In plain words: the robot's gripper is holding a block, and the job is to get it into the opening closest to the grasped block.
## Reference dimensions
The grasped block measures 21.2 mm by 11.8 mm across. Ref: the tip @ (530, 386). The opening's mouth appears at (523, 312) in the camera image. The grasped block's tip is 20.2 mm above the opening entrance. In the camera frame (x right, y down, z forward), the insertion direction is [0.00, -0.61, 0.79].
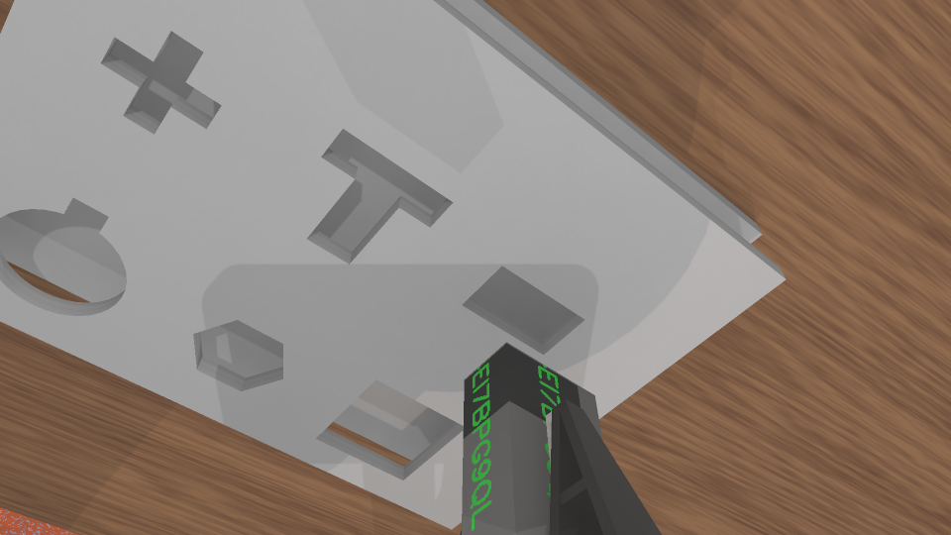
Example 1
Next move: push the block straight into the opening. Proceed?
Yes. It's lined up and straight, so slide it straight in.
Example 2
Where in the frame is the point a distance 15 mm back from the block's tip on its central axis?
(535, 452)
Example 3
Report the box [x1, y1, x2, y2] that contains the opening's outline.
[461, 265, 585, 355]
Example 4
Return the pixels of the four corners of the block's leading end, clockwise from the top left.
(464, 378), (506, 341), (594, 394), (551, 428)
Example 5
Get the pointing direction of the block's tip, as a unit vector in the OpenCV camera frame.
[0.00, -0.61, 0.80]
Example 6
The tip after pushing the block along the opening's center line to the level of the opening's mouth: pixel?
(524, 314)
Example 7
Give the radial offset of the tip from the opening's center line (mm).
0.4
